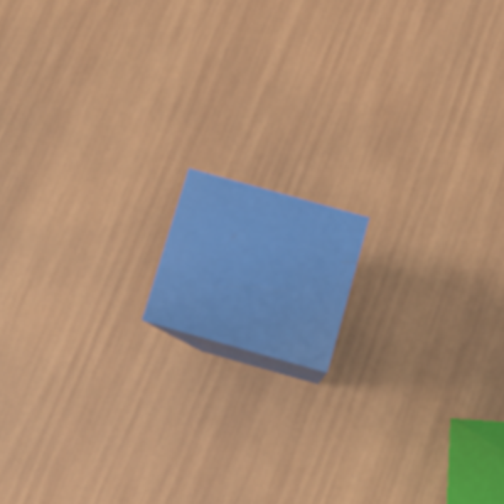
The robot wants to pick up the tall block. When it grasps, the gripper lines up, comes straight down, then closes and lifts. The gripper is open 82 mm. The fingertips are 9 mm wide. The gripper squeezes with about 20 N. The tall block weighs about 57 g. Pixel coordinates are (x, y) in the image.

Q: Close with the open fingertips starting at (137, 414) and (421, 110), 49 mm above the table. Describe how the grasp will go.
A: It's held firmly, and lifts cleanly.
